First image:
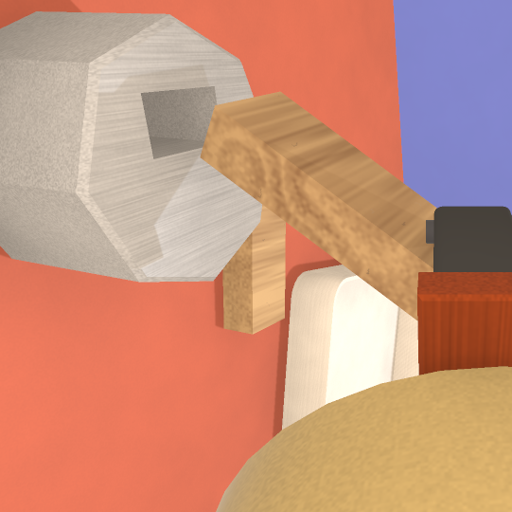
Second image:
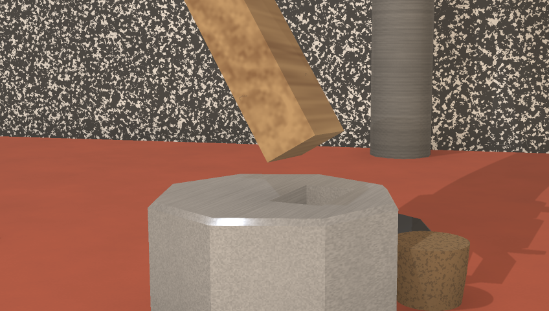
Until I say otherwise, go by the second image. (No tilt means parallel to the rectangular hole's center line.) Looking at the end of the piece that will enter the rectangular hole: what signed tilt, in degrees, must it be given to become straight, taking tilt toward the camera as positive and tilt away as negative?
-14°
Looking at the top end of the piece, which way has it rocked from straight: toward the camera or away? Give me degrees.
Away from the camera, 14°
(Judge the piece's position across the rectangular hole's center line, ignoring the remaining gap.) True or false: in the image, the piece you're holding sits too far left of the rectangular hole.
True
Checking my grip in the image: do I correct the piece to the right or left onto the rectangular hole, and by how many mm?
Right, 1.8 mm
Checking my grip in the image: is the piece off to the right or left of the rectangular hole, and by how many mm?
Left, 1.8 mm
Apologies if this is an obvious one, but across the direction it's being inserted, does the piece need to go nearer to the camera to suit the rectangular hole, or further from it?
further
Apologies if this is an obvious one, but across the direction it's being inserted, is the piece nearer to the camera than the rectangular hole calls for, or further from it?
nearer
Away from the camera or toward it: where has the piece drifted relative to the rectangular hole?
Toward it
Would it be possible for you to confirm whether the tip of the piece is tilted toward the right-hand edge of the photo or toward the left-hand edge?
It is tilted toward the right-hand edge.
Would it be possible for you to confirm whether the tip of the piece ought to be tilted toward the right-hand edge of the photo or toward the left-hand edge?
It ought to be tilted toward the left-hand edge.
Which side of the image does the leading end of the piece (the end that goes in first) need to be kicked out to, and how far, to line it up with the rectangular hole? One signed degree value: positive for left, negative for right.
28°
